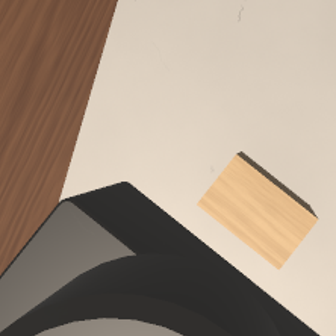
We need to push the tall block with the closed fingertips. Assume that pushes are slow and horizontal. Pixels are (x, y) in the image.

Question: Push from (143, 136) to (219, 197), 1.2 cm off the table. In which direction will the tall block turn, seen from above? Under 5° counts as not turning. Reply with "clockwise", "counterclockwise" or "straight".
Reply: counterclockwise
